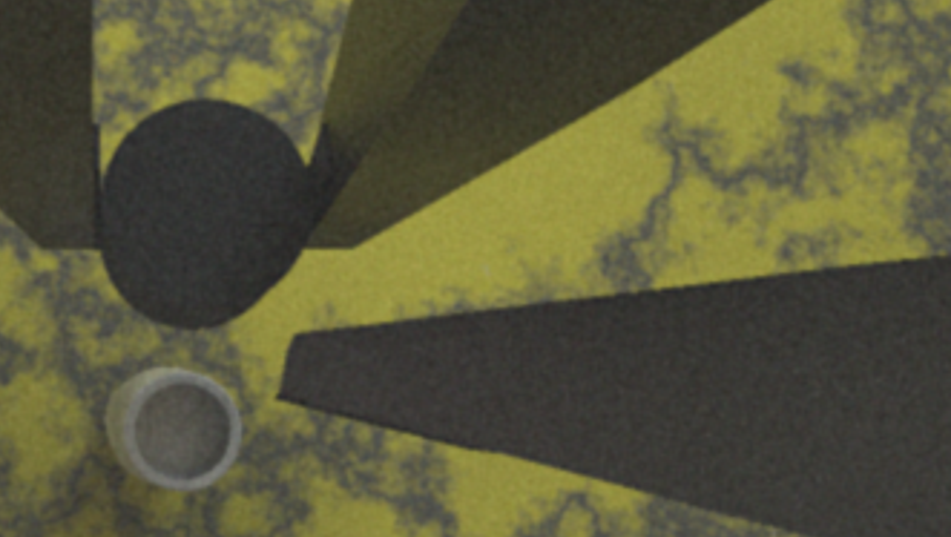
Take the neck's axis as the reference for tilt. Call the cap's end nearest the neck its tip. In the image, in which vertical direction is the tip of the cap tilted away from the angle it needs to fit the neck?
Down
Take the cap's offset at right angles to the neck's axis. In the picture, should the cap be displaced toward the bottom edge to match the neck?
Yes
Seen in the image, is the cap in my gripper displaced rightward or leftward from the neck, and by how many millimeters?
Leftward, 1.0 mm
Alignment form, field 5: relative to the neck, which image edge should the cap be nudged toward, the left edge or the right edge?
Right edge
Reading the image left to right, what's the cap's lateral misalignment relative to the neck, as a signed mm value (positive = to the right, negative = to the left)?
-1.0 mm
